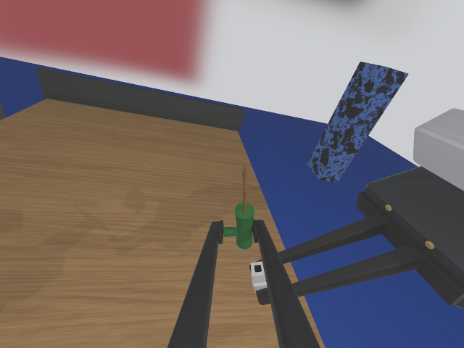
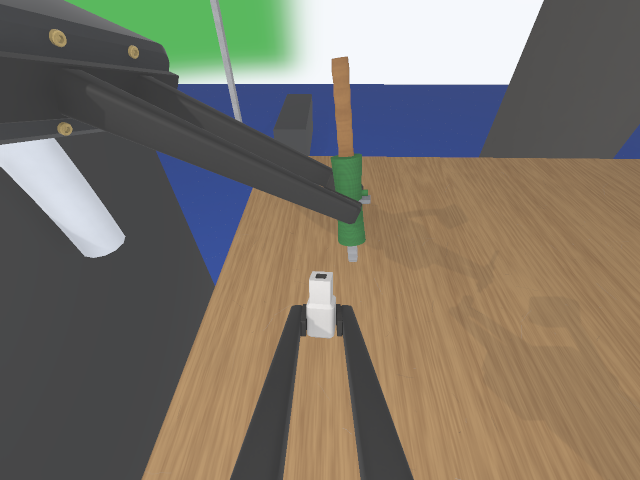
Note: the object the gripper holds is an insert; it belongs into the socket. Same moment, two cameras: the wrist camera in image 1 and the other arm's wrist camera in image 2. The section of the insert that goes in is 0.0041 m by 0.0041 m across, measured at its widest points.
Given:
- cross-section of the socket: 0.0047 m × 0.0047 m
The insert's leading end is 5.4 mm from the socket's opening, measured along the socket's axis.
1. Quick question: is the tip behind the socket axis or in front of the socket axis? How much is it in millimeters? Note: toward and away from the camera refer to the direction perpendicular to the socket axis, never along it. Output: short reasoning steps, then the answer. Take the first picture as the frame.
The first picture: tip at (244, 248), socket at (257, 268)
The second picture: tip at (353, 260), socket at (321, 276)
Let g be the gap along the axis, d the offset away from the first picture's camera, and s the offset to the right in the first picture
s ≈ -5.6 mm
In the first picture it looks 15.6 mm out along the axis: 0.44 g + 0.9 d + 0.04 s = 15.6
In the second picture it looks 7.3 mm out along the axis: 0.9 g - 0.43 s = 7.3
Solving: g = 5.4 mm, d = 14.9 mm
Answer: Behind, 14.9 mm
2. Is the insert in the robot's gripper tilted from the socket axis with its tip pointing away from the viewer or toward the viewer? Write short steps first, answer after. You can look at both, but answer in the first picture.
If it were straight, the insert would be seen about 32° from end-on
It's seen about 27° from end-on
Its rear end leans 32 - 27 = 5° toward the viewer, so its tip points away from the viewer
Answer: Away
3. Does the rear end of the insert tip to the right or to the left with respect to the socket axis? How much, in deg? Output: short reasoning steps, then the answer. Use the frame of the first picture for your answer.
Tip at (244, 248)
50 mm back along its center line: (244, 207)
If it were straight, that would be at (231, 203)
The difference has a component of 11.8 px to the right
At about 1.67 px/mm, that's 11.8 / 1.67 = 7.1 mm
Its rear end leans asin(7.1 / 50) = 8° that way, so its tip points to the left
Answer: Right, 8°
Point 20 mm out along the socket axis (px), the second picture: (320, 233)
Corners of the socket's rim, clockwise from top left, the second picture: (316, 273), (327, 274), (325, 278), (315, 278)
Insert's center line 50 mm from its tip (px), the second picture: (345, 148)
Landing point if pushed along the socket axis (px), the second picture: (352, 270)
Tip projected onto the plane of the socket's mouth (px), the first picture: (245, 252)
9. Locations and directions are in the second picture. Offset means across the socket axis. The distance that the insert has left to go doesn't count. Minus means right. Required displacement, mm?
14.6 mm
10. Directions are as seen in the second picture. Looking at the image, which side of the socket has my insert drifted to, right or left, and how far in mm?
Right, 14.6 mm
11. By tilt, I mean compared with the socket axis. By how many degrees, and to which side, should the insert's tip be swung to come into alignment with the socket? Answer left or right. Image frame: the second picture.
5 degrees, left
